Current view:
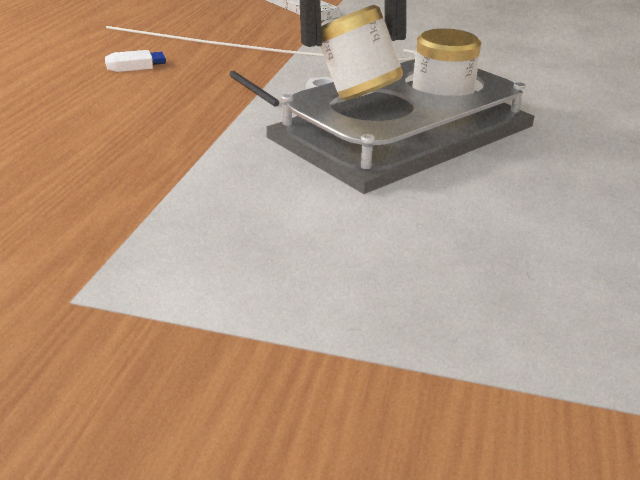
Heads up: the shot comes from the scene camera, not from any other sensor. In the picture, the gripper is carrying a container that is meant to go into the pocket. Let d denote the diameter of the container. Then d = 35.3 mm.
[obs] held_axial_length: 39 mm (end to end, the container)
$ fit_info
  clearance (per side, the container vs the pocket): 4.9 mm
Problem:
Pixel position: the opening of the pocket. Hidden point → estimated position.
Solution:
[371, 103]
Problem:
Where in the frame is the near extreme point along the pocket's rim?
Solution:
[370, 120]
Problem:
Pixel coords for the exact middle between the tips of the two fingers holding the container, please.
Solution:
[354, 42]
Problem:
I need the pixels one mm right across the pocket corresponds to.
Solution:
1.9
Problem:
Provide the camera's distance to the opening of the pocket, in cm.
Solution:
39.2 cm
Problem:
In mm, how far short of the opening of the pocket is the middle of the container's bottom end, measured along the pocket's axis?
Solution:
8 mm
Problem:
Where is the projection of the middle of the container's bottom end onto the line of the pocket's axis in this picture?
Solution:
[372, 89]
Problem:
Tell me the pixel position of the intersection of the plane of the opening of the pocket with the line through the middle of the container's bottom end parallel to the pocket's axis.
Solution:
[371, 103]
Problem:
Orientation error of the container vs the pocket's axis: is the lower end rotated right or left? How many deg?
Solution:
right, 24.4°
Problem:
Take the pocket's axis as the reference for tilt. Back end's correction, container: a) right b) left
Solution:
a
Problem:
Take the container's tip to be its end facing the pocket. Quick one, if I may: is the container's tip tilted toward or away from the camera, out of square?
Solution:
Toward
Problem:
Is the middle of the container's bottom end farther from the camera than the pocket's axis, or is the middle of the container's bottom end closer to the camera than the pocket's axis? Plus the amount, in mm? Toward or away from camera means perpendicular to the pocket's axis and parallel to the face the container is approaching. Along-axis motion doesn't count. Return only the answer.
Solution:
0 mm
